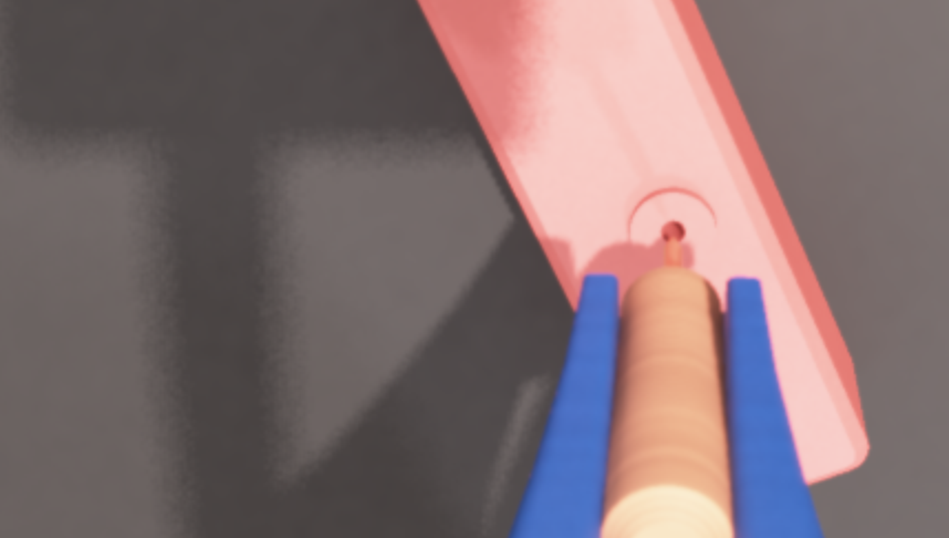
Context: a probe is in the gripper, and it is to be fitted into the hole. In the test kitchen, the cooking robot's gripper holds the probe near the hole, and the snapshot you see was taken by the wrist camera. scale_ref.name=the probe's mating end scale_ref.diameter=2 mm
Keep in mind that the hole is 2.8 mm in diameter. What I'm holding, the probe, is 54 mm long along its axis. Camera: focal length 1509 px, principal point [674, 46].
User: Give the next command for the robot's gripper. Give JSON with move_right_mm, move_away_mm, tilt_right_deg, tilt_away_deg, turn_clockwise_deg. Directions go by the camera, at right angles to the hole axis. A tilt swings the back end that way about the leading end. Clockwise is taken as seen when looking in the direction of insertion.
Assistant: {"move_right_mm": 0.0, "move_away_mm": 0.0, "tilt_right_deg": 0, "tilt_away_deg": 0, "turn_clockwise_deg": 0}
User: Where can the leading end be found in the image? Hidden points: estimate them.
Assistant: [673, 237]
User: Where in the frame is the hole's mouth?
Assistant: [673, 232]
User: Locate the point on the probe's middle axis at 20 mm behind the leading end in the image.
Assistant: [671, 330]
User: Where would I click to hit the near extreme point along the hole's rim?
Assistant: [673, 220]
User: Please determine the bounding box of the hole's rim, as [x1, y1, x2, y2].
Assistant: [660, 220, 685, 243]
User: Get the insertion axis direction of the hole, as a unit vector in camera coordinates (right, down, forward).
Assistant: [0.01, -0.34, 0.94]
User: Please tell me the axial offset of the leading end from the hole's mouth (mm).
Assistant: 1.3
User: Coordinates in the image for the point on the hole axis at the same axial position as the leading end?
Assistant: [673, 237]
